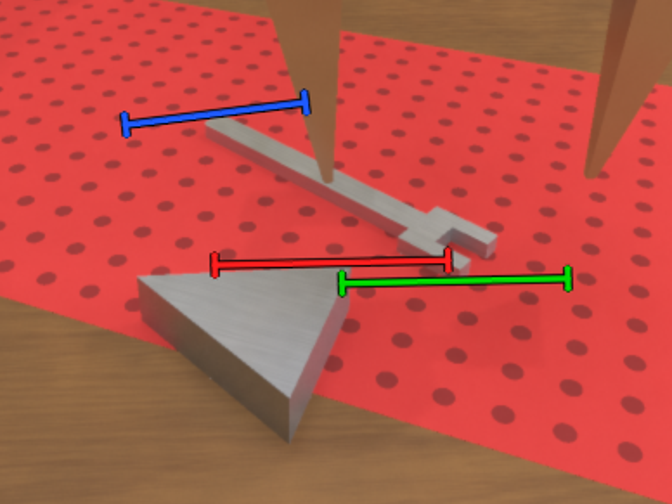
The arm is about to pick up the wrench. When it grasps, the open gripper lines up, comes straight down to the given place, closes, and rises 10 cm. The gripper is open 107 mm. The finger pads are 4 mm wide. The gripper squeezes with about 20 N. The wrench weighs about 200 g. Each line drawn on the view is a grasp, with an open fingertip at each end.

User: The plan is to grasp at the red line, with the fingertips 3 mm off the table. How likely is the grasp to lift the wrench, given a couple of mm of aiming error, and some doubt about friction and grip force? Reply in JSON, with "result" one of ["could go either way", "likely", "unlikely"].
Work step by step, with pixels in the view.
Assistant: Open fingertips: (214, 265) and (448, 260)
Way in: a finger hits the wrench at (449, 254).
Answer: {"result": "unlikely"}
